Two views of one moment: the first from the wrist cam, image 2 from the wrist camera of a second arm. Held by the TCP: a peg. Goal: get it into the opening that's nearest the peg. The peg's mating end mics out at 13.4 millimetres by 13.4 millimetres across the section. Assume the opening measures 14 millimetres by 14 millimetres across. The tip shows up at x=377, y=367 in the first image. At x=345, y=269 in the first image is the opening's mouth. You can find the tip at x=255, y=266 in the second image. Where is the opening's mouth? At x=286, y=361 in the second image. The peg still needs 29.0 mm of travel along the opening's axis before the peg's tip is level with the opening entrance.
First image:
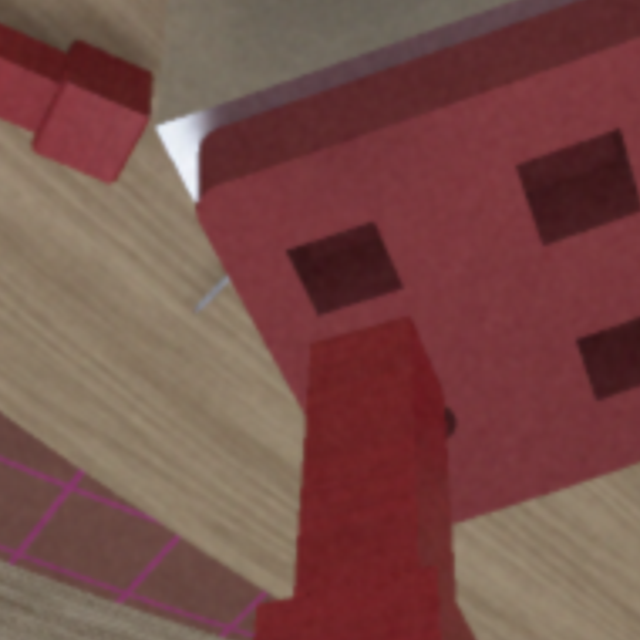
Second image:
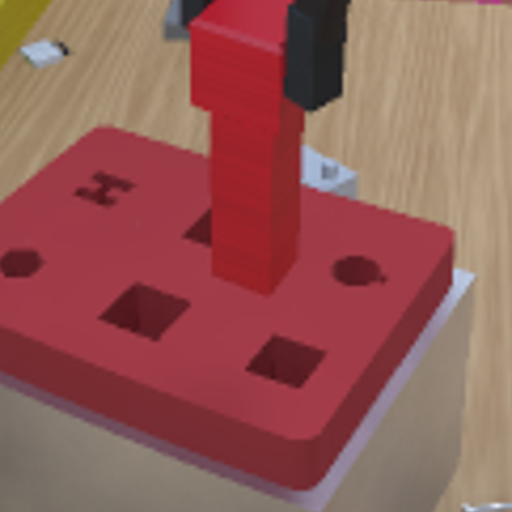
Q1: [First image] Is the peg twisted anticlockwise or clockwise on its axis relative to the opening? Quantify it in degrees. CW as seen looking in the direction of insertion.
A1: anticlockwise, 1°
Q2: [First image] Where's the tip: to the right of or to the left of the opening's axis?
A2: right
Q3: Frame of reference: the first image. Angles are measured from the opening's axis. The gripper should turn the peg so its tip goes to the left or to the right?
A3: So the tip goes to the left.
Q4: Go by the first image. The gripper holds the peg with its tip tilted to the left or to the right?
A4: The tip is tilted to the right.
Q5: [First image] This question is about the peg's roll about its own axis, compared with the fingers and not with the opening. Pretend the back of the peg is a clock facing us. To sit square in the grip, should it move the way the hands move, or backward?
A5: It should move the way the hands move, 20°.
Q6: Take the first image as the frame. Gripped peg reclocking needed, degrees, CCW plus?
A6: -20°
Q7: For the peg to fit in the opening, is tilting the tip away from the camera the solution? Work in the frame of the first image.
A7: No
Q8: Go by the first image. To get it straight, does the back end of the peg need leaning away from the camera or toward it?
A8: Away from the camera
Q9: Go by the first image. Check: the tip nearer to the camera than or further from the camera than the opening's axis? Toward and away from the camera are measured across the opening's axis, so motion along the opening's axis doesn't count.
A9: nearer
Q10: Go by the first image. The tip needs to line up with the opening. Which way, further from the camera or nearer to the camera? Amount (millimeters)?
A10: further, 6.4 mm
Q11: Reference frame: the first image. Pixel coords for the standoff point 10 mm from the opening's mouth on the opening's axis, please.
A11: x=351, y=312
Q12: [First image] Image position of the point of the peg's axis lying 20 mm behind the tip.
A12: x=378, y=475
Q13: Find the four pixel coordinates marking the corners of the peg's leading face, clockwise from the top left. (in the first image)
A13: x=310, y=342, x=410, y=315, x=443, y=390, x=347, y=415
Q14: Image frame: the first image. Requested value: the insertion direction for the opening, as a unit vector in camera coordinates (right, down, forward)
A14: [-0.11, -0.46, 0.88]
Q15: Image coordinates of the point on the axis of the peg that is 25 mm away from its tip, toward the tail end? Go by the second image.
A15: x=256, y=174
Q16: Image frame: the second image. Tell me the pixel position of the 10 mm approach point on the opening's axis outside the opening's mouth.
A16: x=285, y=326
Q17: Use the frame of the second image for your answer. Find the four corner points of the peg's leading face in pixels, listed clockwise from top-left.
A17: x=242, y=237, x=298, y=258, x=269, y=297, x=211, y=275
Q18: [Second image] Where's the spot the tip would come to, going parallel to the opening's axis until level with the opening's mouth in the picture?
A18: x=259, y=370
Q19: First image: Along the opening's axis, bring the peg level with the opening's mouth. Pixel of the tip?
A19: x=357, y=234
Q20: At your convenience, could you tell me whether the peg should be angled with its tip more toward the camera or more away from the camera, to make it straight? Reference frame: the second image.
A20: Toward
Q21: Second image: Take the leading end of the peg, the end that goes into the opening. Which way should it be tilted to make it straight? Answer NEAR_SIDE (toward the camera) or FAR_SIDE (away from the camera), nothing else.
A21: NEAR_SIDE
